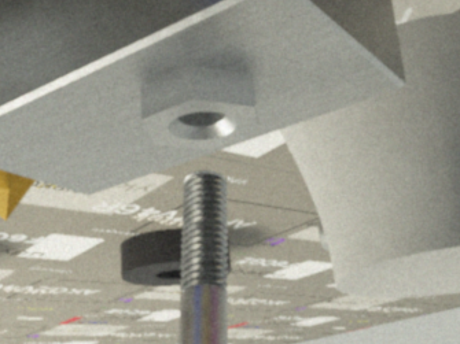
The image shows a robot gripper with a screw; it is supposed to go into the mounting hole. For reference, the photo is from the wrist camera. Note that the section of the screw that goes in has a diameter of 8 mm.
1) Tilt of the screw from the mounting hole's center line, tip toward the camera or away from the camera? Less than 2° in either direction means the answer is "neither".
Away
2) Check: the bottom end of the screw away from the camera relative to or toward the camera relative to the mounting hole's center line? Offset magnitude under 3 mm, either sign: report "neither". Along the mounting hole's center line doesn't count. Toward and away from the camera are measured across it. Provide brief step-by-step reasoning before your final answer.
Tip at (205, 181), mounting hole at (202, 126)
Gap along the axis ≈ 7.8 mm
Pushed straight in, it lands at (202, 140)
Its miss has a component of 14.5 px away from the camera
Scale that way ≈ 2.24 px/mm
Offset = 14.5 / 2.24 = 6.5 mm
Answer: Away
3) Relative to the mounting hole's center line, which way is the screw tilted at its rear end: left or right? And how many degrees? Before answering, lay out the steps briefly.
Tip at (205, 181)
20 mm back along its center line: (204, 283)
If it were straight, that would be at (213, 290)
The difference has a component of 8.4 px left
At about 5.96 px/mm, that's 8.4 / 5.96 = 1.4 mm
Its rear end leans asin(1.4 / 20) = 4° that way, so its tip points right
Answer: Left, 4°
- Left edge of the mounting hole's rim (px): (178, 128)
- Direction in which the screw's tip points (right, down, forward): [-0.01, -0.86, 0.50]
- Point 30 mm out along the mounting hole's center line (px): (214, 296)
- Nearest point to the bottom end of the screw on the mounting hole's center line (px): (205, 168)
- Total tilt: 13°
